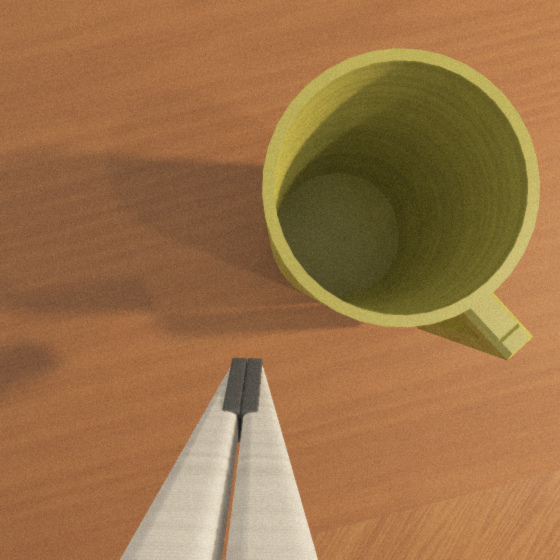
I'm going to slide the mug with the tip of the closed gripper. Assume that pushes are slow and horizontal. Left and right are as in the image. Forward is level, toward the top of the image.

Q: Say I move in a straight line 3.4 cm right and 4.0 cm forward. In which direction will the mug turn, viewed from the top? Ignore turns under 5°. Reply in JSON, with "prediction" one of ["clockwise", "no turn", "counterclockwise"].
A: {"prediction": "no turn"}
